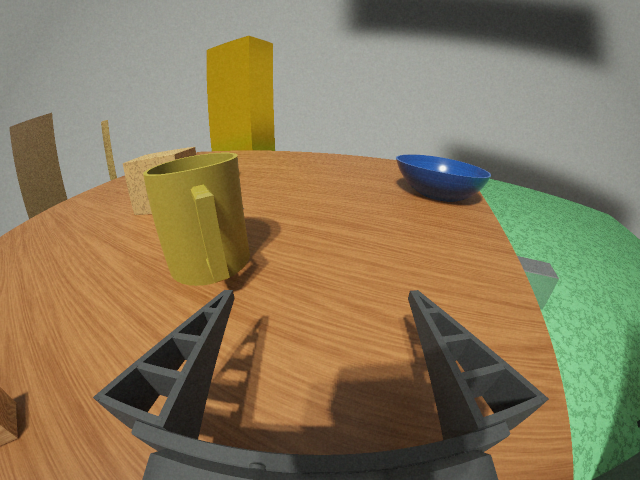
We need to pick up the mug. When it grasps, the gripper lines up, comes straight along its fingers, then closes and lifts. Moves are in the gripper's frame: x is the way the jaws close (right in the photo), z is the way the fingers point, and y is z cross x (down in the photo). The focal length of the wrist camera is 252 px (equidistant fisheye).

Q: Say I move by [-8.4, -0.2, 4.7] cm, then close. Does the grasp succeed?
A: Yes
